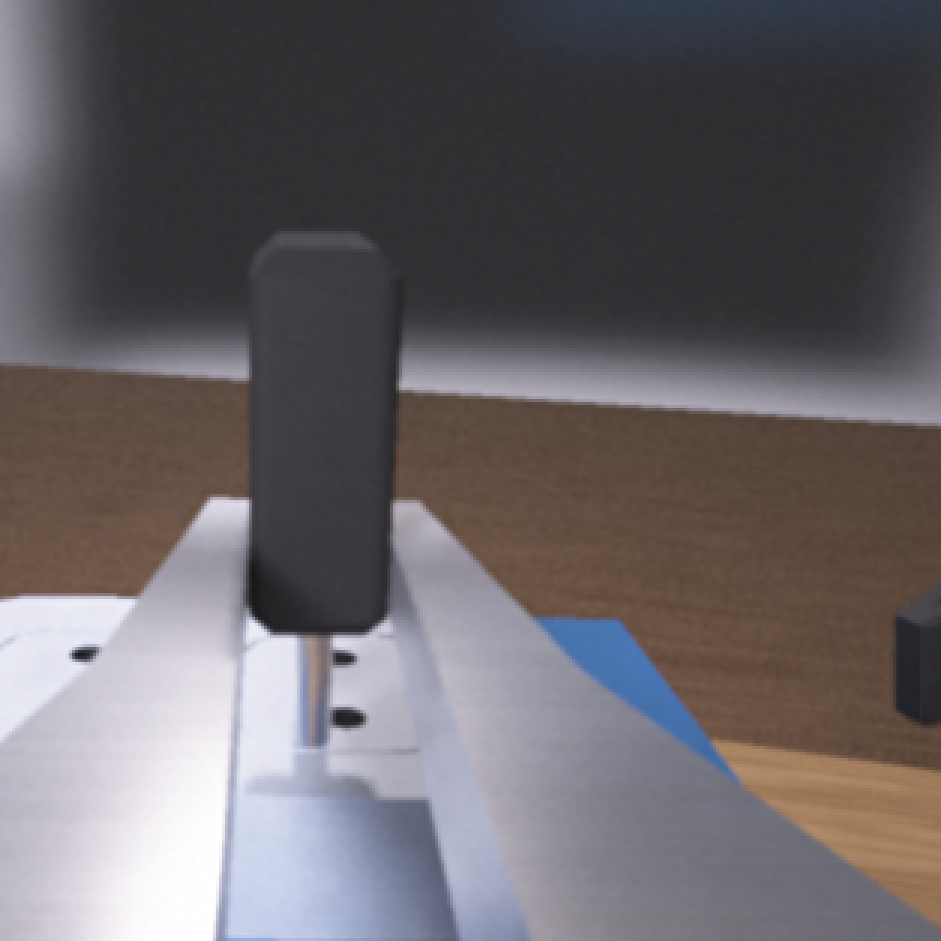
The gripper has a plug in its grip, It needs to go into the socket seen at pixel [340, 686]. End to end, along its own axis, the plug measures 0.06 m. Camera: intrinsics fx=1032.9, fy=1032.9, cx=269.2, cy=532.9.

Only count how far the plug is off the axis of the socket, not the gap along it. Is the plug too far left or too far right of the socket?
left

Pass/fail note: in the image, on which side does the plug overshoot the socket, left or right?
Left

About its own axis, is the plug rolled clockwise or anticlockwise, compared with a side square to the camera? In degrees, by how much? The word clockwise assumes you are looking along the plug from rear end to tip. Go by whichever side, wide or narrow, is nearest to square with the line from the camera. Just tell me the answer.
2° anticlockwise

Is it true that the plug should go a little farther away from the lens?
Yes

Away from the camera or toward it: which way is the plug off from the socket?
toward
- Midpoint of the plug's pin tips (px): (310, 705)
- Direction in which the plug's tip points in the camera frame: [-0.01, 0.94, 0.33]
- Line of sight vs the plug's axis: 61°
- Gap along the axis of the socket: 5.0 mm
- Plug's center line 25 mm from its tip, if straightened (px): (315, 529)
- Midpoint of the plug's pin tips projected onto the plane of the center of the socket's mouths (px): (309, 737)
